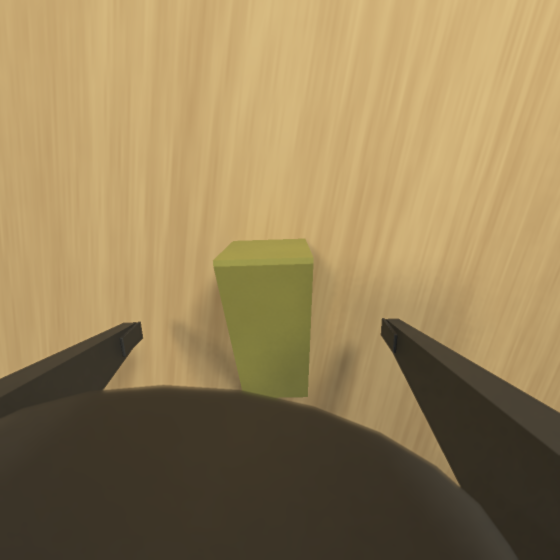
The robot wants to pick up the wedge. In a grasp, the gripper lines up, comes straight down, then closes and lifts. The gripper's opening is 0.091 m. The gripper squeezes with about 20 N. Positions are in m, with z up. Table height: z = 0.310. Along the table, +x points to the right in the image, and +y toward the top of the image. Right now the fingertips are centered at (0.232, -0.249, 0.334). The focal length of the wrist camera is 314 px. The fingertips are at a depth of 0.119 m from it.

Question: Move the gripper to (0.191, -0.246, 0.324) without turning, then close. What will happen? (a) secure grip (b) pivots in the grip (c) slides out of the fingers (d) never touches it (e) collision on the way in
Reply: e

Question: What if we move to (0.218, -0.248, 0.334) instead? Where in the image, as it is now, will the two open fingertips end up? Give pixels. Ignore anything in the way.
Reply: (103, 326) and (342, 323)

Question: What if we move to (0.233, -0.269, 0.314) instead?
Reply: (168, 352) and (366, 349)

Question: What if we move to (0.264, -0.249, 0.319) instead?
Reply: (231, 315) and (446, 312)
